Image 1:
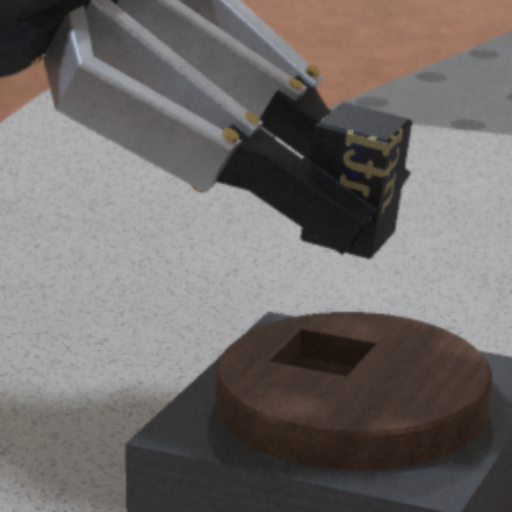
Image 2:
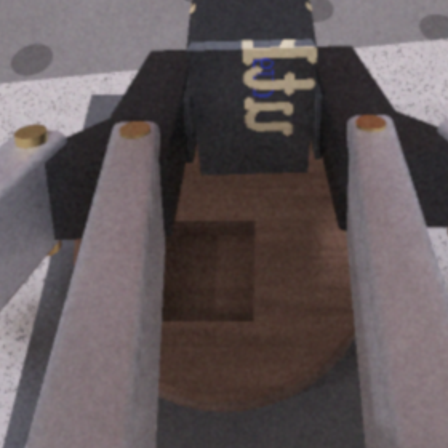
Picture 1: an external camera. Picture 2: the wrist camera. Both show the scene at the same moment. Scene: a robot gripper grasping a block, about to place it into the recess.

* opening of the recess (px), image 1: (323, 352)
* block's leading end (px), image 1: (347, 238)
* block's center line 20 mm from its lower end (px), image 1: (357, 175)
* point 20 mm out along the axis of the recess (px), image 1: (324, 293)
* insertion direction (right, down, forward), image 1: [-0.06, 0.92, 0.38]
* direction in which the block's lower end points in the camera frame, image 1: [-0.16, 0.90, 0.41]
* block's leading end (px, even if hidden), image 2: (253, 134)
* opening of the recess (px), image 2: (205, 268)
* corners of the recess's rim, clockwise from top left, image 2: (161, 220), (255, 220), (253, 321), (148, 321)
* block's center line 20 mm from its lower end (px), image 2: (252, 70)
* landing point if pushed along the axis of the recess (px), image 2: (256, 223)
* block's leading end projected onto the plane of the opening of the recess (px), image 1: (343, 376)
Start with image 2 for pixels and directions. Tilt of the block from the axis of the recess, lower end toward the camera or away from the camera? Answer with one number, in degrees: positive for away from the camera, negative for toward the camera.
-6
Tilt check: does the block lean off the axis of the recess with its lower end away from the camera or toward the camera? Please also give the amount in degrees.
6 degrees toward
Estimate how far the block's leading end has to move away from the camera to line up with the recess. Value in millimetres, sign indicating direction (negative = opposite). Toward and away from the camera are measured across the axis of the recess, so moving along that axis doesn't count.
-10
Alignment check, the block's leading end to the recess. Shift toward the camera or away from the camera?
toward
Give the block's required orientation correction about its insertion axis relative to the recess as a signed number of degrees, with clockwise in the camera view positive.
2°
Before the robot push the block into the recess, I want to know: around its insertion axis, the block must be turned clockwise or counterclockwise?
Clockwise
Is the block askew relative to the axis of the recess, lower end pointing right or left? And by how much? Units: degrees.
1 degree left
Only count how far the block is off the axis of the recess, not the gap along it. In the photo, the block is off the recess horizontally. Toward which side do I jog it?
The left side
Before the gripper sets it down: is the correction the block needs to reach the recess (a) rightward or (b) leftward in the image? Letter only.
b
